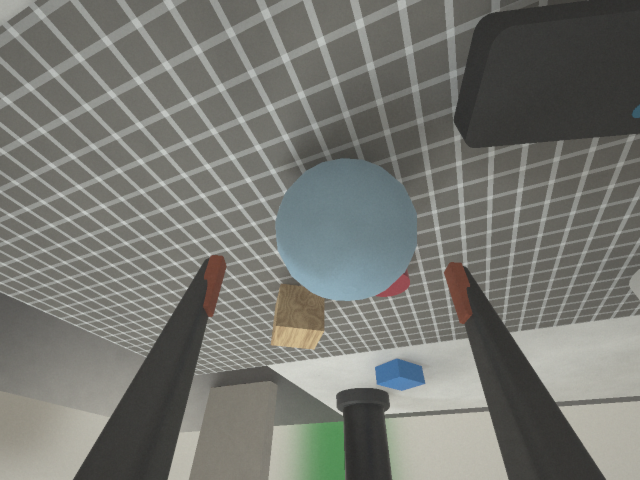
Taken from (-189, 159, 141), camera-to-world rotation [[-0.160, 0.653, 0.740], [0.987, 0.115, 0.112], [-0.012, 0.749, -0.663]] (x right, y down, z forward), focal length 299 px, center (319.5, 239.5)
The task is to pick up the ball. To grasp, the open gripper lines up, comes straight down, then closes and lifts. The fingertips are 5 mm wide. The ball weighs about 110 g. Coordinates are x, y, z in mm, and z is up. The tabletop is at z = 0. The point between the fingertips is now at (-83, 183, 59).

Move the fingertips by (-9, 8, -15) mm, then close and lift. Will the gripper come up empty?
No.

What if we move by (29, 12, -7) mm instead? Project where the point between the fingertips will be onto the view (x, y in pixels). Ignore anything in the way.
(346, 286)

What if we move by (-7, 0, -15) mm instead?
(338, 228)

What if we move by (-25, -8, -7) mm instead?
(329, 212)

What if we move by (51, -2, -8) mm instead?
(315, 303)
